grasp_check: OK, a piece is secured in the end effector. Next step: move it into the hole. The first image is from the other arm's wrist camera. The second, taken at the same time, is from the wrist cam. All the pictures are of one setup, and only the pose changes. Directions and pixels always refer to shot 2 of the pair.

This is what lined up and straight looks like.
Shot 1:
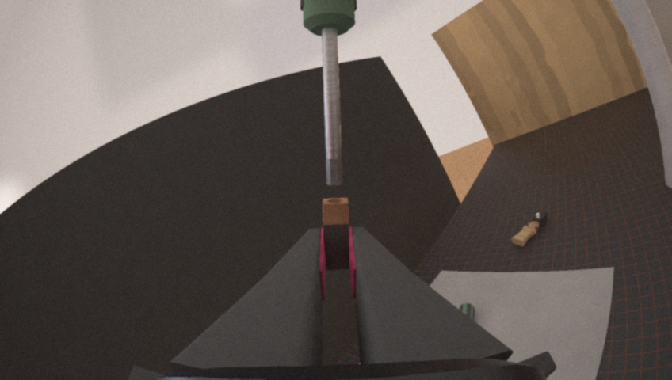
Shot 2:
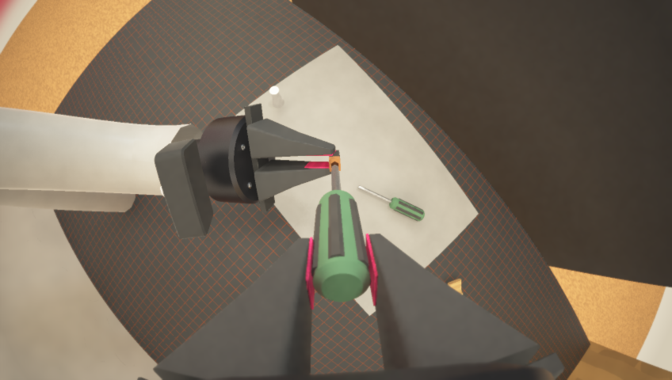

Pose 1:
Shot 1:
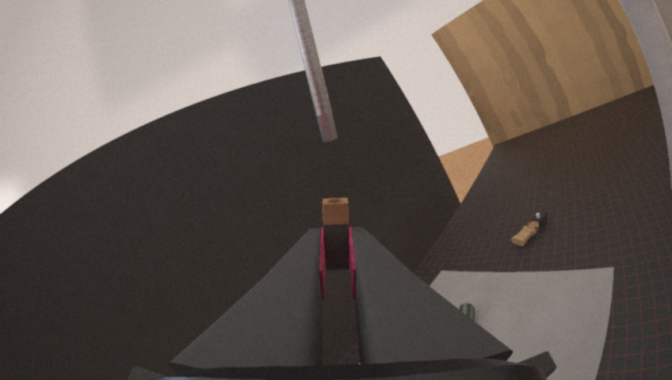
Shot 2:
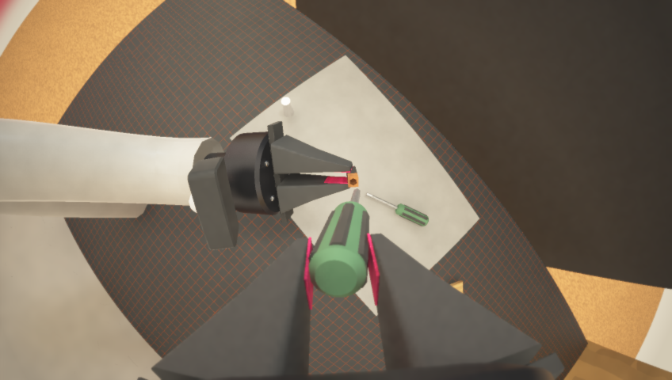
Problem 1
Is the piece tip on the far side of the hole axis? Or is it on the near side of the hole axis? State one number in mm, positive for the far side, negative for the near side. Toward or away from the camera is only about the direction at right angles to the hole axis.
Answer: -1
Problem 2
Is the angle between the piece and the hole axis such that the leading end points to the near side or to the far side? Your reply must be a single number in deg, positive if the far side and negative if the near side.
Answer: +12
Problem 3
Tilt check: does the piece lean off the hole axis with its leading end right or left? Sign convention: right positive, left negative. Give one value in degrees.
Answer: +6
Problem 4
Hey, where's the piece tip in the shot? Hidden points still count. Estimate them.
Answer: (356, 191)
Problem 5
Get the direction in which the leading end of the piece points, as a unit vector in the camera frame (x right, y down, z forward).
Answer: [0.13, -0.23, 0.96]

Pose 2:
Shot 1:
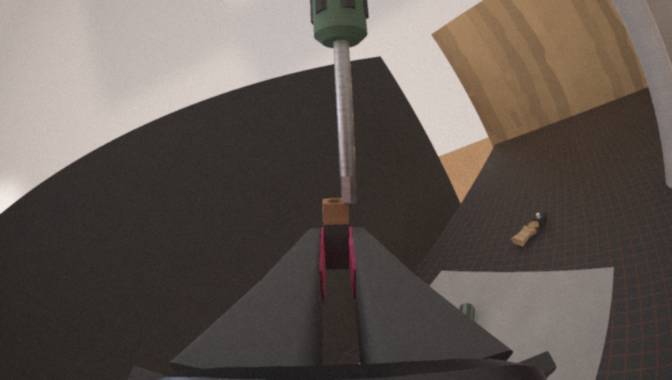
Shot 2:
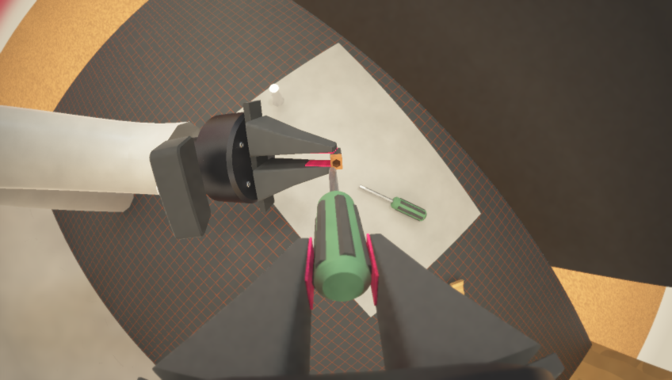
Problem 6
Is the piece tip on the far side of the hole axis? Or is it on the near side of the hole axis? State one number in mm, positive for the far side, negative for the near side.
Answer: +5
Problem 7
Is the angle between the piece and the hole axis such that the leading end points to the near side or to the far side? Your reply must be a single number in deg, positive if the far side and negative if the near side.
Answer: +1
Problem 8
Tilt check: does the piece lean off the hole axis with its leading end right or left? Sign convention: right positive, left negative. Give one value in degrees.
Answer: -1
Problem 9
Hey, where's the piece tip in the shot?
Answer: (332, 170)
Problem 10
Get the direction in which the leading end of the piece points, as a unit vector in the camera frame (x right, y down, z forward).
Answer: [-0.04, -0.39, 0.92]
